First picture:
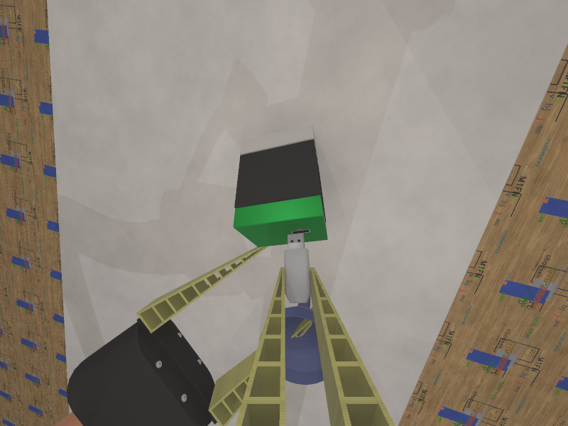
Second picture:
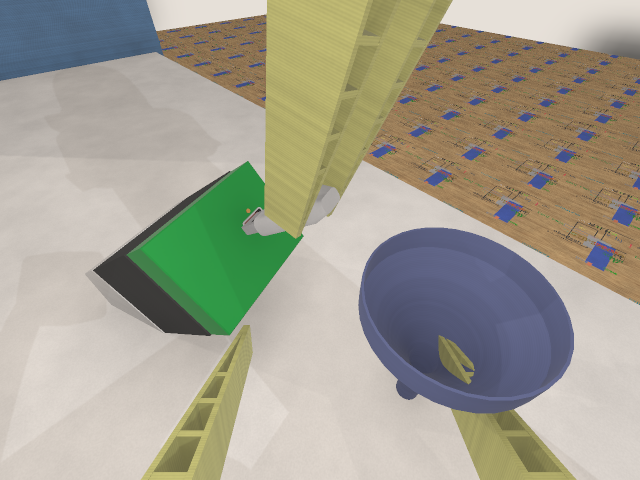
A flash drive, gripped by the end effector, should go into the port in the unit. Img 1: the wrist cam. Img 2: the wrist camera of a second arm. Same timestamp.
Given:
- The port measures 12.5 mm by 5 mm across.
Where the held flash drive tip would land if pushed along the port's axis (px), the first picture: [295, 232]
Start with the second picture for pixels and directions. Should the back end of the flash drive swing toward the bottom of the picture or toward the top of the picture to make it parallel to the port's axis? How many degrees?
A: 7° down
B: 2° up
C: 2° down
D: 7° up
B
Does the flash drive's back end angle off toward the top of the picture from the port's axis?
No
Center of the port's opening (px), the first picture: [300, 231]
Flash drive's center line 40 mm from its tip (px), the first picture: [297, 291]
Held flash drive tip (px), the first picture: [295, 234]
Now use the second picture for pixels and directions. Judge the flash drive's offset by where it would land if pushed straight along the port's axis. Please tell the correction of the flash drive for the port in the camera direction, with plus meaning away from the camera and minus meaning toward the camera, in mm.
+3.9 mm
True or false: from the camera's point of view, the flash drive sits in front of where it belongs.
True
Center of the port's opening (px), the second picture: [255, 219]
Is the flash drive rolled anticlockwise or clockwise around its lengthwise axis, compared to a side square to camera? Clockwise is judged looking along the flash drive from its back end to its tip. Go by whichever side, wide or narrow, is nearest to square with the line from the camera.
Anticlockwise
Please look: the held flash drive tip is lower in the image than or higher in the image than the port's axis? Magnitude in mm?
Lower, 1.1 mm
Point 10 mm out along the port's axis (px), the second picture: [268, 214]
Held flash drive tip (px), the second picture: [252, 223]
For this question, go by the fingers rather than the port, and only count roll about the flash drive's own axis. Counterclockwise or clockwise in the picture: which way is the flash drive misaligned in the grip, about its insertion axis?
counterclockwise
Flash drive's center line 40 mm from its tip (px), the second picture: [315, 204]
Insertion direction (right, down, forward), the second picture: [-0.72, 0.18, 0.67]
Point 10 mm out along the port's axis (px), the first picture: [301, 244]
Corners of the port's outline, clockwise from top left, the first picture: [292, 231], [308, 229], [309, 231], [293, 233]
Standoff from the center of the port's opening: 2.1 mm
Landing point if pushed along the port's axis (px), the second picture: [249, 224]
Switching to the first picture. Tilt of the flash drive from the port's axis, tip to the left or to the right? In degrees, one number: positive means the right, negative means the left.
1
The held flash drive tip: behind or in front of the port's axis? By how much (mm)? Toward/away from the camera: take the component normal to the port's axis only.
Behind, 0.4 mm
